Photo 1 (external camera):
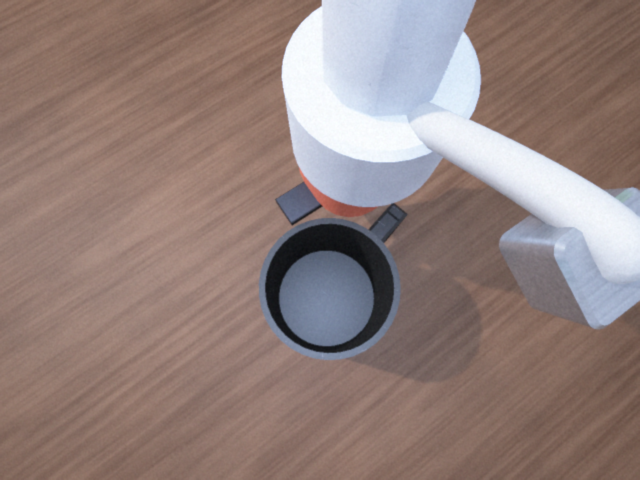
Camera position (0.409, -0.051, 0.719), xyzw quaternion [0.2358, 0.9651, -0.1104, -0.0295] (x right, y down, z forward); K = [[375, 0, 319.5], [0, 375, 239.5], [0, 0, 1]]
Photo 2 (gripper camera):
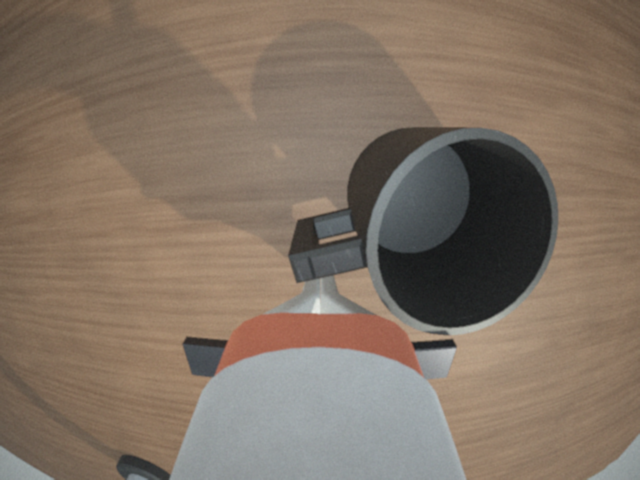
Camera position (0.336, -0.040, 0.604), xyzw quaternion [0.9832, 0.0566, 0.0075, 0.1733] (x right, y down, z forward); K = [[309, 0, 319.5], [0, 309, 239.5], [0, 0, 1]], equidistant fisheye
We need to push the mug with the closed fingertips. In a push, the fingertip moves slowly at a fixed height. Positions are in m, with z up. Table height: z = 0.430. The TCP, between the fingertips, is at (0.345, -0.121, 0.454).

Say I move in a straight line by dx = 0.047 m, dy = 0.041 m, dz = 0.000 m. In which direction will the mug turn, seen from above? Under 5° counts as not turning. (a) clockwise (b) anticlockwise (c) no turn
b

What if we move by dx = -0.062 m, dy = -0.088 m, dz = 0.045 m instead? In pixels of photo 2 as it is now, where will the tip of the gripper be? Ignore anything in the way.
(202, 429)

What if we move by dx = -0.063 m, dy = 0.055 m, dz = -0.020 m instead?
(222, 170)

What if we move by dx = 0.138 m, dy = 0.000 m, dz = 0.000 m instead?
(524, 300)

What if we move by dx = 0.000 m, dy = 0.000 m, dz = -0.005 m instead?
(320, 281)

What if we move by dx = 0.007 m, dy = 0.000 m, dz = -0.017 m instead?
(331, 273)

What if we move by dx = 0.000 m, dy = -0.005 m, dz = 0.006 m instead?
(319, 299)
